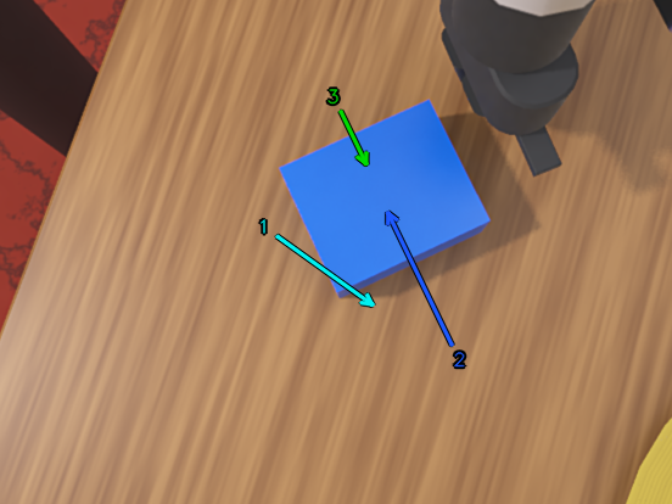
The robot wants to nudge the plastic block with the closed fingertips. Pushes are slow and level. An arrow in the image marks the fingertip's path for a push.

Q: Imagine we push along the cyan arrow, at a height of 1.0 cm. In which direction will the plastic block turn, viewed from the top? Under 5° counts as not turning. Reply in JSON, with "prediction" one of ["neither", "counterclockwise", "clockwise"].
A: {"prediction": "counterclockwise"}
